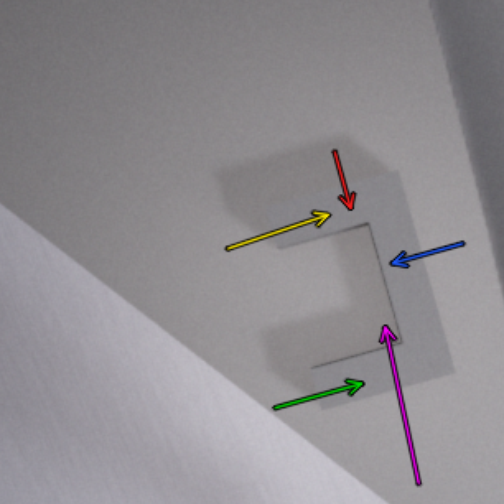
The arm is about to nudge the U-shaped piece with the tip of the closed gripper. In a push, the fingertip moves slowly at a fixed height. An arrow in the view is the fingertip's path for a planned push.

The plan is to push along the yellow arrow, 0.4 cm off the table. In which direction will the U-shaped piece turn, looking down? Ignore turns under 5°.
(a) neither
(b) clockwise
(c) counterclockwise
b
